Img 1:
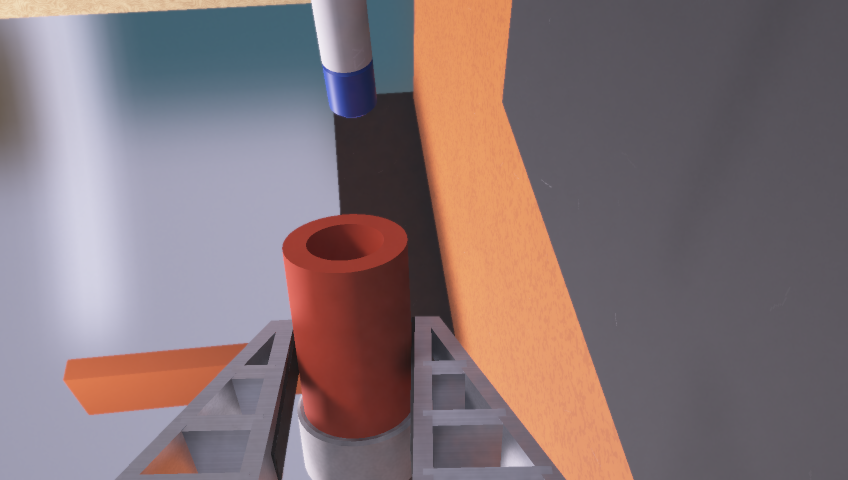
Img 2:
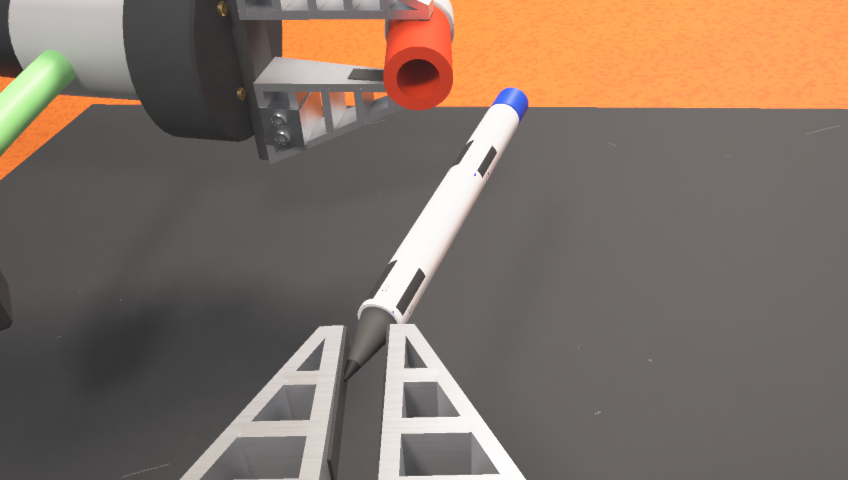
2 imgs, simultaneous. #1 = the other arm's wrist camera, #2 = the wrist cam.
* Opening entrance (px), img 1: (345,241)
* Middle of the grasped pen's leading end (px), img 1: (353,105)
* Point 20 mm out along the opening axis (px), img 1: (336,143)
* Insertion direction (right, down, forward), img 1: [0.03, 0.88, 0.47]
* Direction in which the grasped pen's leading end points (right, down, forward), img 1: [0.04, 0.66, 0.75]
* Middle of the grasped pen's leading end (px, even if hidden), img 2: (513,101)
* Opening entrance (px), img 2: (418,79)
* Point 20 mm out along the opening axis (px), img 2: (417,107)
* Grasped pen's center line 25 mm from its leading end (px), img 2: (490,138)
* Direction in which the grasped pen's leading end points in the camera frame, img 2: [0.36, -0.59, 0.72]
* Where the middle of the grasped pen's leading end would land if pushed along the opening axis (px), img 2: (509,76)
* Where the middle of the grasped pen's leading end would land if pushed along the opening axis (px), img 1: (359,177)
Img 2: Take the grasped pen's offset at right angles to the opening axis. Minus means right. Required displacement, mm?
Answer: 31.0 mm
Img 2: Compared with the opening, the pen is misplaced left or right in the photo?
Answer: Right
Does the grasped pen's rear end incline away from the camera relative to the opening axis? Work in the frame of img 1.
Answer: No
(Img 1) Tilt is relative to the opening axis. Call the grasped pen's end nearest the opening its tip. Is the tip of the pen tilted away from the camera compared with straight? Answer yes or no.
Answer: yes
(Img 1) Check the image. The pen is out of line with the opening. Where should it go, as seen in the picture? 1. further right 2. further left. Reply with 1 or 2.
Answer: 2
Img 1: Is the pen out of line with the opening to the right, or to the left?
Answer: right
